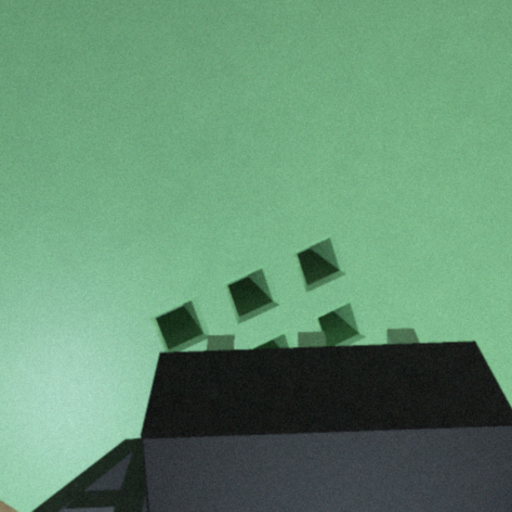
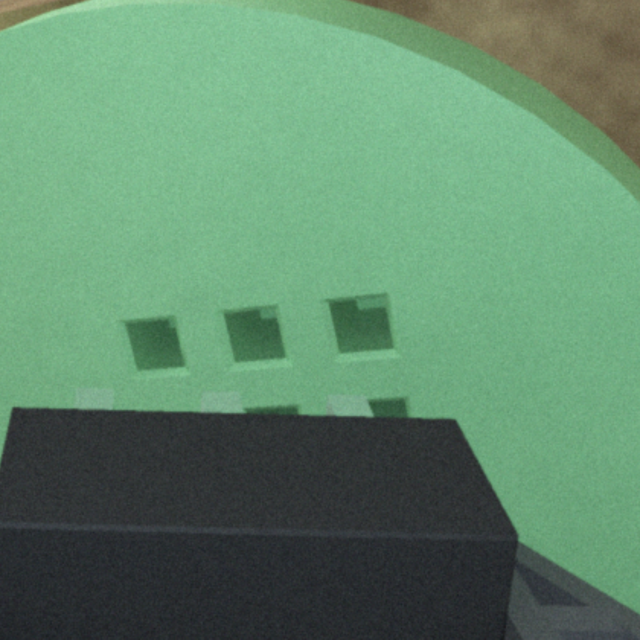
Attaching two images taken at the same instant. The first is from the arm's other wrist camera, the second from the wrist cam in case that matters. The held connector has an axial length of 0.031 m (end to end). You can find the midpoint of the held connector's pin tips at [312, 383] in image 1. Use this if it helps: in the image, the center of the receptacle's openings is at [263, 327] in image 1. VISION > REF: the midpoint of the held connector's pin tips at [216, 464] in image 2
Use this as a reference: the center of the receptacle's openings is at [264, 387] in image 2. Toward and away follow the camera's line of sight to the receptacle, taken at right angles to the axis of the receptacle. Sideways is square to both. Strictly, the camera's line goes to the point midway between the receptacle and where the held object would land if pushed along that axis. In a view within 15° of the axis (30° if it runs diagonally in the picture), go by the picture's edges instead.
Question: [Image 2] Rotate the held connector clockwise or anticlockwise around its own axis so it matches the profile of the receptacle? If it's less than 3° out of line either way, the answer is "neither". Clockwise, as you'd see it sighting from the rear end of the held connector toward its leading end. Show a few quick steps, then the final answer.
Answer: Across its leading end, its midline runs from [74, 460] to [358, 468]
Matched to the receptacle, that would run from [79, 494] to [356, 433]
So it's rolled about 16° clockwise
Final answer: anticlockwise
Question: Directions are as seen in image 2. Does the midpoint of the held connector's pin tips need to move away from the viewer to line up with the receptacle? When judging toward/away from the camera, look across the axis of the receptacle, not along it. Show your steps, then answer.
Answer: Image 2: leading end at [216, 464], receptacle at [264, 387]
Image 1: leading end at [312, 383], receptacle at [263, 327]
Let g be the gap along the axis, d the offset away from image 2's camera, and s the offset to the right in image 2
s ≈ -0.6 mm
In image 2 it looks 8.7 mm out along the axis: 0.5 g + 0.87 d = 8.7
In image 1 it looks 10.1 mm out along the axis: 0.49 g - 0.47 d - 0.73 s = 10.1
Solving: g = 18.9 mm, d = -0.9 mm
Final answer: yes
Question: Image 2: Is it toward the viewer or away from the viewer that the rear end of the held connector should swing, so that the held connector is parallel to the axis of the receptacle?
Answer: away
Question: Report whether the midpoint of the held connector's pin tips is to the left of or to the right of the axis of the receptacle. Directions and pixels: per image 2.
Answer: left
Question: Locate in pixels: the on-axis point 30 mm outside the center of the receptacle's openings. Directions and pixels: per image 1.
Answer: [344, 416]
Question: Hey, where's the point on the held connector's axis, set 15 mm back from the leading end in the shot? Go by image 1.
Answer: [319, 446]
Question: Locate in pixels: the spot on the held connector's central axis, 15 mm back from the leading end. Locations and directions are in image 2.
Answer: [227, 553]
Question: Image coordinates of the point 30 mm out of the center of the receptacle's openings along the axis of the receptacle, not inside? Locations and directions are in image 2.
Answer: [185, 536]
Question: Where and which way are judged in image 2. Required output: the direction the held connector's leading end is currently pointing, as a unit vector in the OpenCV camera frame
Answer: [0.00, -0.29, 0.96]
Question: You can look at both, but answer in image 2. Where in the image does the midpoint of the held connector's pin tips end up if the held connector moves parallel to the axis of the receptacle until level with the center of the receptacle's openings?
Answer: [262, 380]
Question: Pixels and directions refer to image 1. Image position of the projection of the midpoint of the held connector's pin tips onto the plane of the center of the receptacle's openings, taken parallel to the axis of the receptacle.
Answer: [265, 332]
